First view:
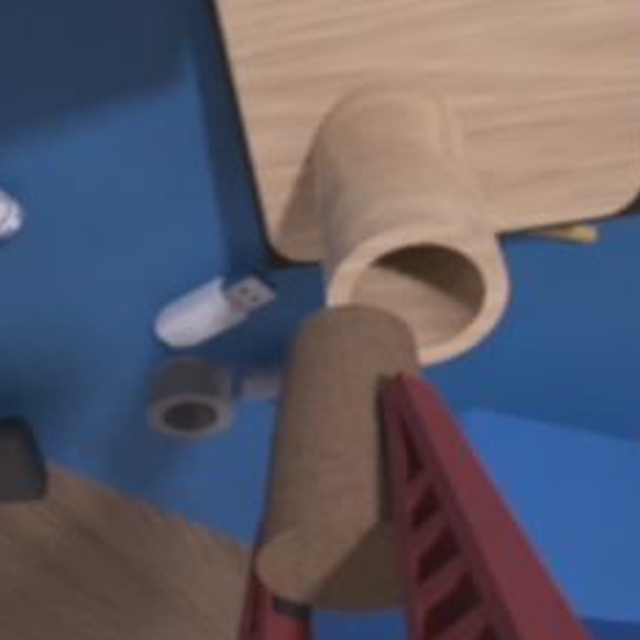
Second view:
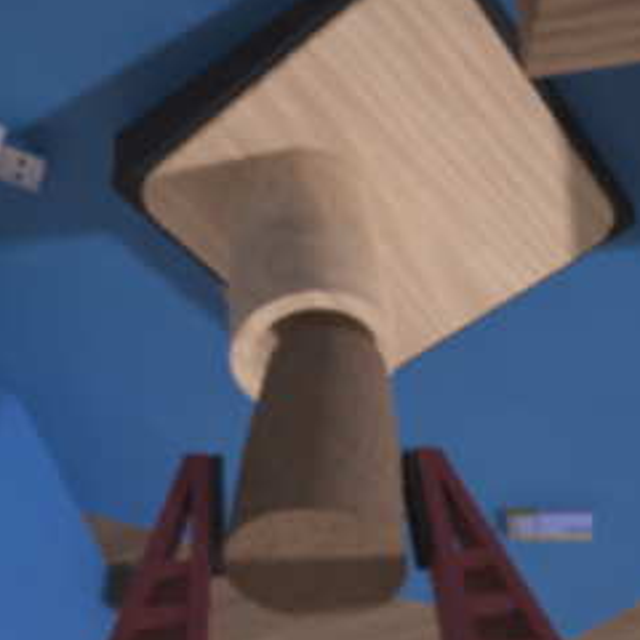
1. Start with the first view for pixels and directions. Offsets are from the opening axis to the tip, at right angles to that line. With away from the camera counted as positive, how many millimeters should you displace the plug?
11.4 mm

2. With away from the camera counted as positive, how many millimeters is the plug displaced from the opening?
-11.4 mm

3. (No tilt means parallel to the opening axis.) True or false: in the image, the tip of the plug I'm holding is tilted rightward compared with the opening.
True

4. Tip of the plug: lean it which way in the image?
Left

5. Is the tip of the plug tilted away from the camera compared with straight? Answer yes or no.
no

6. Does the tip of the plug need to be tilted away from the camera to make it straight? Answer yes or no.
yes

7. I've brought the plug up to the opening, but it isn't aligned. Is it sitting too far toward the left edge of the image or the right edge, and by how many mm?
The left edge, 12.8 mm
